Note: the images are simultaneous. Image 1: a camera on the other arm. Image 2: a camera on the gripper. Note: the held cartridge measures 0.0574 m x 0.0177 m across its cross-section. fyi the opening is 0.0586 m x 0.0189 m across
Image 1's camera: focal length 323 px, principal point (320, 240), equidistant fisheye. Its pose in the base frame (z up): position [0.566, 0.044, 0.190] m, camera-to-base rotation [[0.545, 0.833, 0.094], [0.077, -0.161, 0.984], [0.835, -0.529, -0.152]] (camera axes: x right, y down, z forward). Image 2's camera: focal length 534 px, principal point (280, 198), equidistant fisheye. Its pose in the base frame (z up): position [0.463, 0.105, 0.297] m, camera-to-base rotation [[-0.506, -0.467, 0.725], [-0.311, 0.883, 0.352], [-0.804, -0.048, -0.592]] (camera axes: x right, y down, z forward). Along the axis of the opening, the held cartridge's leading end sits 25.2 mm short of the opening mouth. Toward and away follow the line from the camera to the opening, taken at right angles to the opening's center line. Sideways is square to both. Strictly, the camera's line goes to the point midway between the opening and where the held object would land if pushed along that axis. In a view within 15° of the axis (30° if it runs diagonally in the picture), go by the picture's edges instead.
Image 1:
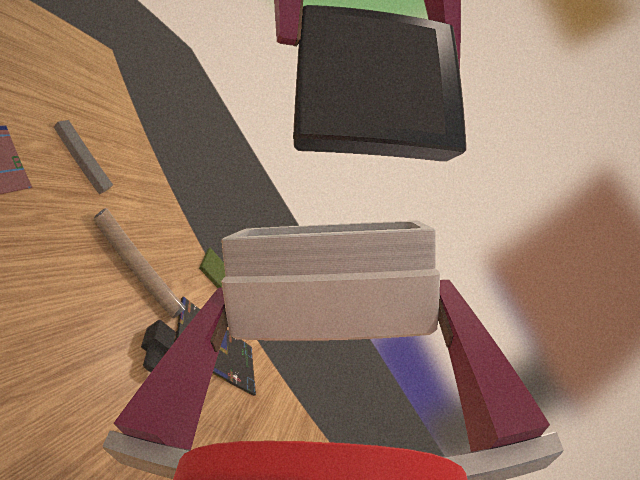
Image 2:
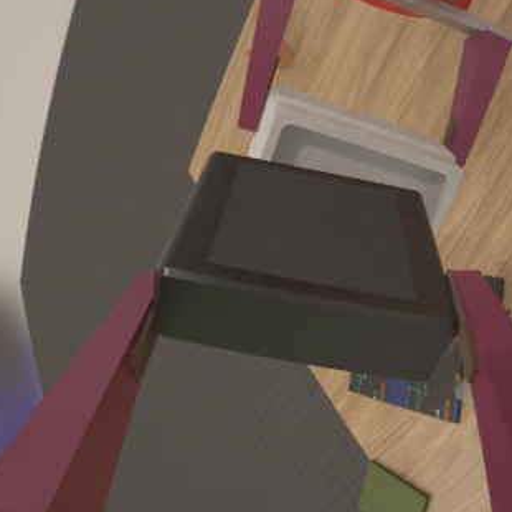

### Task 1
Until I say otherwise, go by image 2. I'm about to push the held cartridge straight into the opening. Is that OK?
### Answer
No. Tilt the held cartridge's back end 9° right and 4° towards the camera, pivoting on its leading end. Twist it 8° clockwise, as seen from its back end. Move the held cartridge 15.7 mm right and 10.3 mm away from the camera. Then slide it straight in.
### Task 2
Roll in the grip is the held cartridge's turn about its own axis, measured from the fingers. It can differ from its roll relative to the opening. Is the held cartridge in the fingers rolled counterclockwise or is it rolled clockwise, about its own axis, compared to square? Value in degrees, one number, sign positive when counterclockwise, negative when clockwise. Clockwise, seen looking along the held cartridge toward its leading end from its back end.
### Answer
-14
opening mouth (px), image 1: (328, 228)
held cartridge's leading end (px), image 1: (380, 149)
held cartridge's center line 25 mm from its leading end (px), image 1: (379, 82)
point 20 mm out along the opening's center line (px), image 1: (324, 167)
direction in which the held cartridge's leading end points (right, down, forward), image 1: [-0.03, 1.00, 0.02]
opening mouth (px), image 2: (362, 177)
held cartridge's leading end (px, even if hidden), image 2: (312, 198)
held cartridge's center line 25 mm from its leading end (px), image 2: (308, 251)
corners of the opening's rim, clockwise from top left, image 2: (284, 121), (453, 177), (430, 227), (264, 177)
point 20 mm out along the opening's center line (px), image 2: (375, 201)
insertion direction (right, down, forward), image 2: [-0.04, -0.38, 0.92]
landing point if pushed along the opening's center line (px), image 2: (304, 167)
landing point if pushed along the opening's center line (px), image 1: (384, 225)
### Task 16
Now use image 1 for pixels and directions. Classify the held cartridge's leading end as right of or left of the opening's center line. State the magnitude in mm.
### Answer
18.6 mm right
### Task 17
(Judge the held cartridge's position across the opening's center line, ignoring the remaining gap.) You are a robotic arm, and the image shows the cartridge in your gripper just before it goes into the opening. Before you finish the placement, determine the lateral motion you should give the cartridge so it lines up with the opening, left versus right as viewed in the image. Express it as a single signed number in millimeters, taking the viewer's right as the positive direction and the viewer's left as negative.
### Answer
-18.6 mm
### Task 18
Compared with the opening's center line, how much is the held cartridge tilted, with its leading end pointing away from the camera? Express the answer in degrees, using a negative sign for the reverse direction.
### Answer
-9
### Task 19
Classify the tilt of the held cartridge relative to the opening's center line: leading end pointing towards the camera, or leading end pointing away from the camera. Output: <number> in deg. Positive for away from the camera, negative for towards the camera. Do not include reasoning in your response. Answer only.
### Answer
-9
